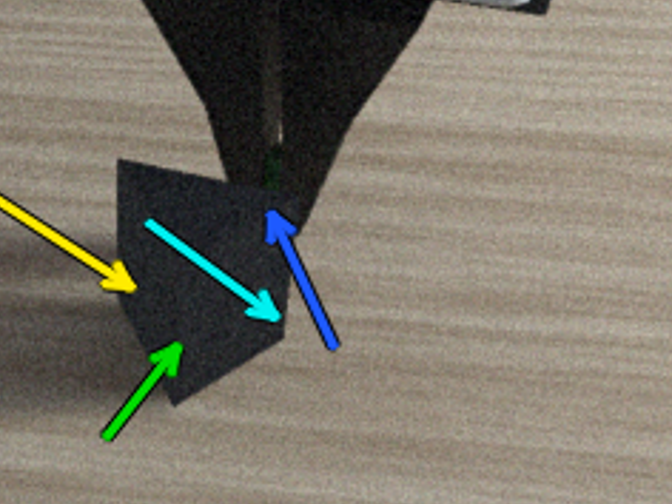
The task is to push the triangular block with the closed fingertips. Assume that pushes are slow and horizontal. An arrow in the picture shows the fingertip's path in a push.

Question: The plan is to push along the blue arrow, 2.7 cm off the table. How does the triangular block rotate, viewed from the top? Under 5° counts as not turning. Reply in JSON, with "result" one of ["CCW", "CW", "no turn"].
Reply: {"result": "CCW"}
